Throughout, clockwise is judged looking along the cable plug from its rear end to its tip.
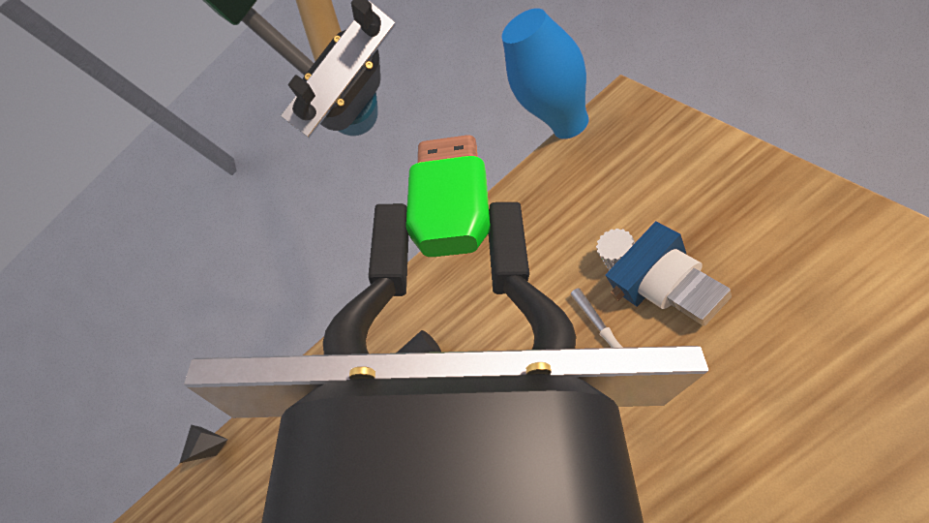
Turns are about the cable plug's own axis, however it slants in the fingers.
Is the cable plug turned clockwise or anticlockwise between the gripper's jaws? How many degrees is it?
10 deg anticlockwise
